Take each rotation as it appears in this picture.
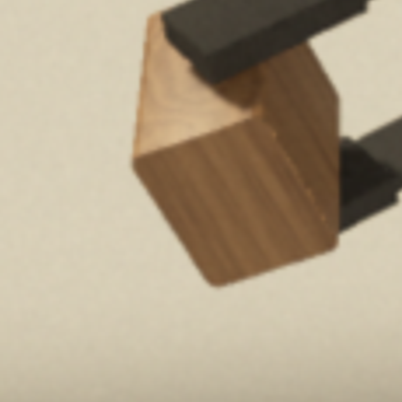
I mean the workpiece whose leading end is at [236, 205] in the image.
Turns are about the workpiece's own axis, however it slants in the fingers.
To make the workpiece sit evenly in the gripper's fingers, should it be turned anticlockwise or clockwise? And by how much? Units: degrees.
Clockwise, 16 degrees
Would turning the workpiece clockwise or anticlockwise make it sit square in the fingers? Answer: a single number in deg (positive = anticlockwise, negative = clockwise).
-16
